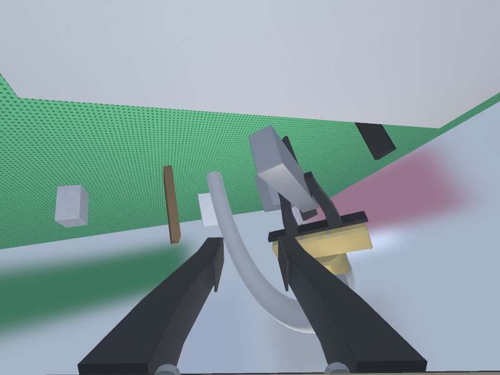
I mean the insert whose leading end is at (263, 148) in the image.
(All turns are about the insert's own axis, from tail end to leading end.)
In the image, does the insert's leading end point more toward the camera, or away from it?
Toward
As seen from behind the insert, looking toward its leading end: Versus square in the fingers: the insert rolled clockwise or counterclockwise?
Clockwise
